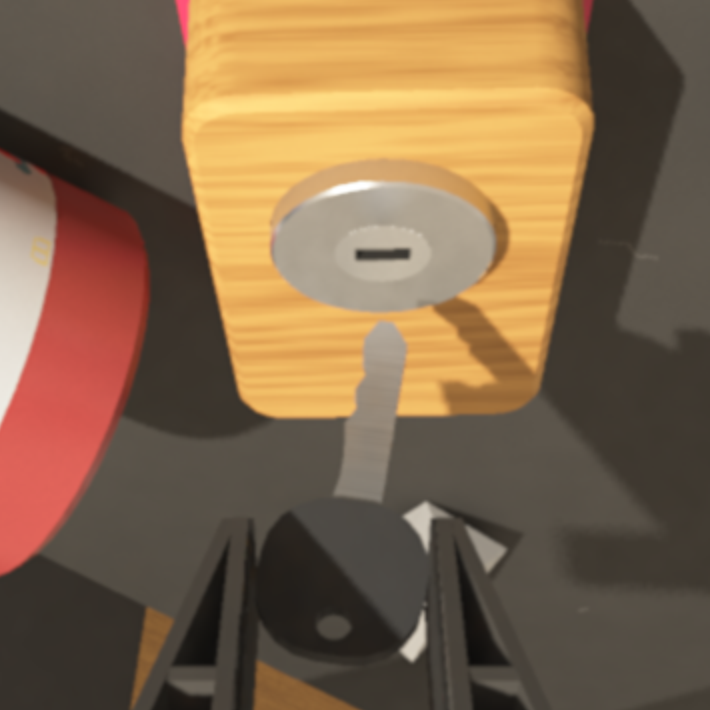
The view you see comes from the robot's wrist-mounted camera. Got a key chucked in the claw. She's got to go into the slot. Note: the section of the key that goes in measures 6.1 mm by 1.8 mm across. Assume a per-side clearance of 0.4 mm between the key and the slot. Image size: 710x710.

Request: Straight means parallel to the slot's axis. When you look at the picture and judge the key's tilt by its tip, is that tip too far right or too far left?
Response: The tip is too far right.

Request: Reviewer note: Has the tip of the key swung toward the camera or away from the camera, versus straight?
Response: The tip has swung 4° away from the camera.

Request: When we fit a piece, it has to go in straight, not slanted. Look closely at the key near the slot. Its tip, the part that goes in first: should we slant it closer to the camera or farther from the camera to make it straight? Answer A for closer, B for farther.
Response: A

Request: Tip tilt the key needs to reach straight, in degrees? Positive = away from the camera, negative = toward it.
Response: -4°

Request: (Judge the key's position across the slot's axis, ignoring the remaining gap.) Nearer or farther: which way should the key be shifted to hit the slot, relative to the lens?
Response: Nearer

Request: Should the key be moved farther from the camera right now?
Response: No
